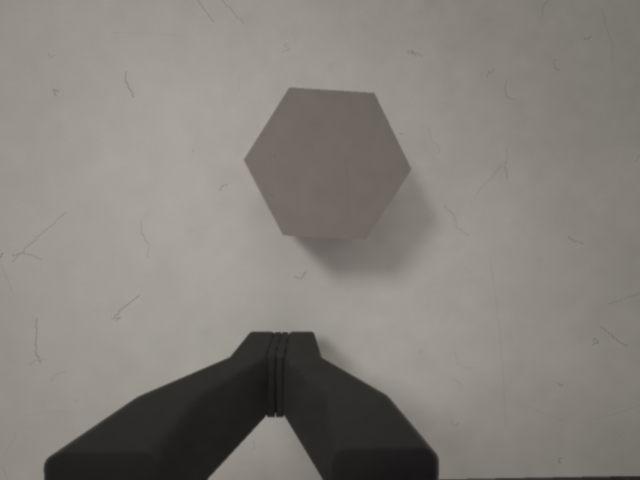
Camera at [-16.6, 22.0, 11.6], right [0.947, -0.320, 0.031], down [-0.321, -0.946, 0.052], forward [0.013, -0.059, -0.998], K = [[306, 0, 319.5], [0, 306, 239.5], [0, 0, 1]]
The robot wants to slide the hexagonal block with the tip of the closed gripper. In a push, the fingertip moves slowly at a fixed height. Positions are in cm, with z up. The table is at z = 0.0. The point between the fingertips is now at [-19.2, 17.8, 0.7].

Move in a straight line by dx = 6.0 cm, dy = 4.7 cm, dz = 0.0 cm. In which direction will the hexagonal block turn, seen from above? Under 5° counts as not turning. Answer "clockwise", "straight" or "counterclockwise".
counterclockwise
